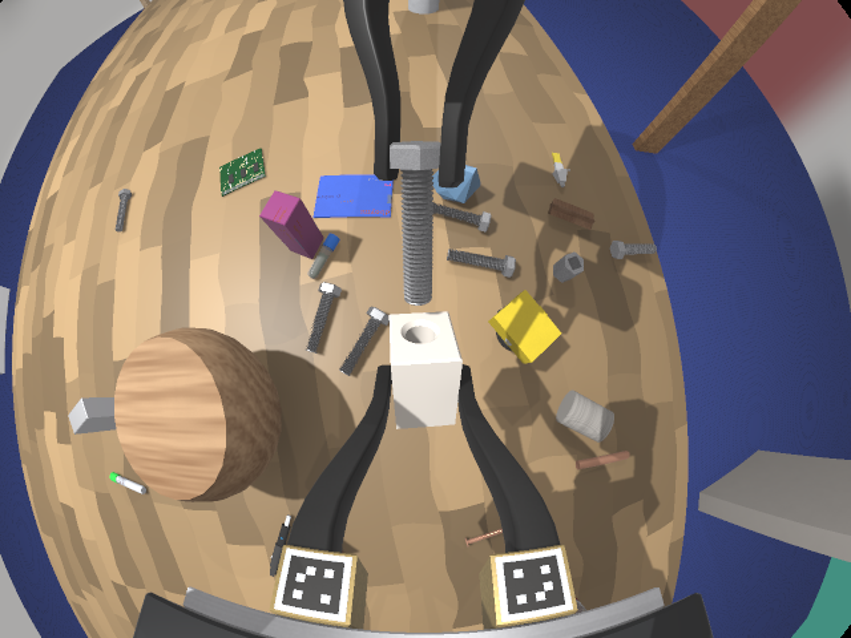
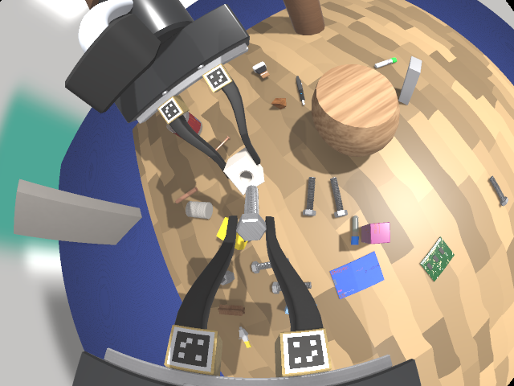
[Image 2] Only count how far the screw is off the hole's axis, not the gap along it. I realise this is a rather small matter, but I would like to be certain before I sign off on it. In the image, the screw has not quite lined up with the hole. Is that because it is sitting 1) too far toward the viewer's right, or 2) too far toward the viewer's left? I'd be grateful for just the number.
1
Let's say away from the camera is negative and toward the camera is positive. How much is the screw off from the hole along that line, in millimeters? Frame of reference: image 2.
-6.9 mm
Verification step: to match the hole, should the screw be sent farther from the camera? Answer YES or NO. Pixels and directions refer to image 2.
NO
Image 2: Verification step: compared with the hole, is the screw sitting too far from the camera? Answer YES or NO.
YES
